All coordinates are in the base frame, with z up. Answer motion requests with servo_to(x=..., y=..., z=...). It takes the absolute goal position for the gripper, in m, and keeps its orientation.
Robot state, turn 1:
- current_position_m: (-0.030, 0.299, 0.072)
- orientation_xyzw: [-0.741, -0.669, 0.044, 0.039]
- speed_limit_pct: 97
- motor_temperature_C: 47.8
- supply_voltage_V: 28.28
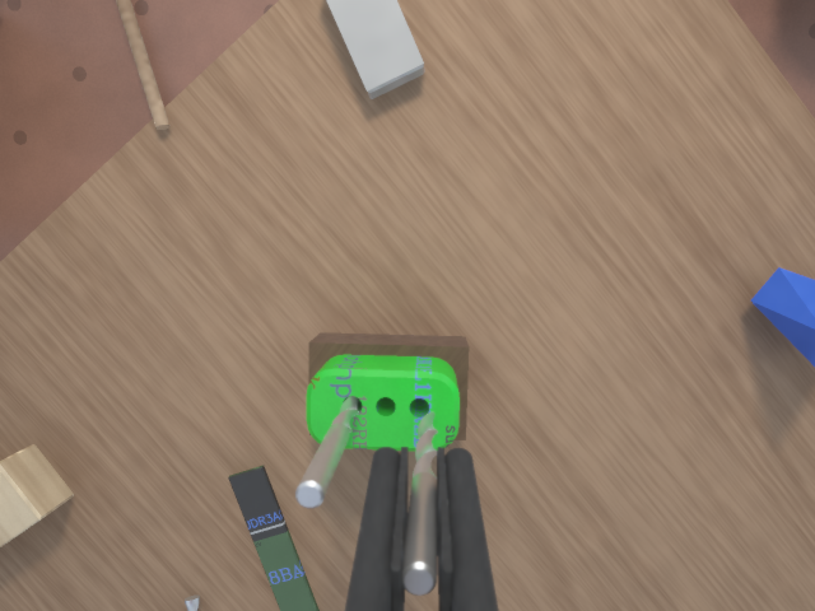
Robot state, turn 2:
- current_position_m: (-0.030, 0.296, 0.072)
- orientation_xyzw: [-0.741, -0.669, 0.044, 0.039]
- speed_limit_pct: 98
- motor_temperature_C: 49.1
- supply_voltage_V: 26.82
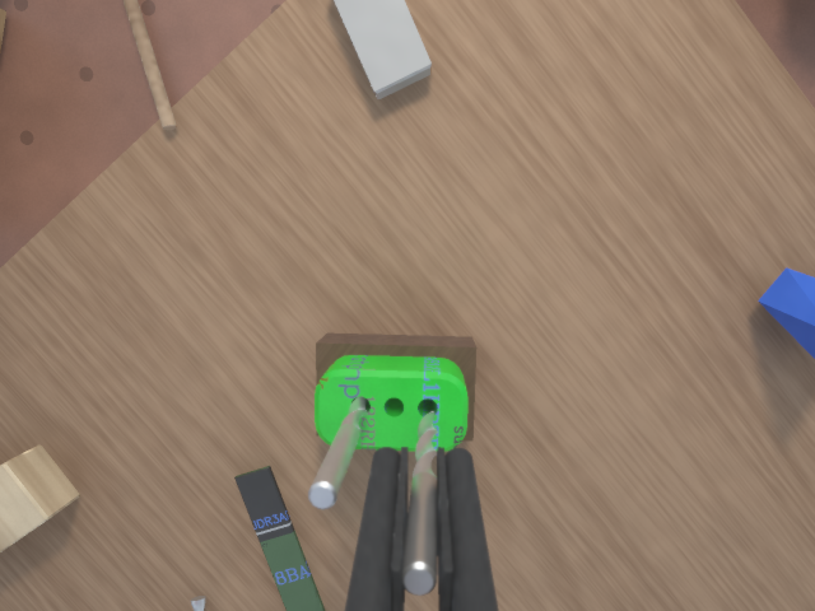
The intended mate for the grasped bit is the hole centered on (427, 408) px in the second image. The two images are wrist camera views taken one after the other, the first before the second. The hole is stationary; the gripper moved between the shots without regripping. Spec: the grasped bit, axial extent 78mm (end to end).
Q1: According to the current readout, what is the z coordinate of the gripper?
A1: 0.072 m
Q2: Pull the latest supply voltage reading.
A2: 26.82 V
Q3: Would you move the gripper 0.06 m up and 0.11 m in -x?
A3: servo_to(x=-0.140, y=0.296, z=0.132)
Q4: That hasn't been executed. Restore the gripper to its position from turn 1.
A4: servo_to(x=-0.030, y=0.299, z=0.072)
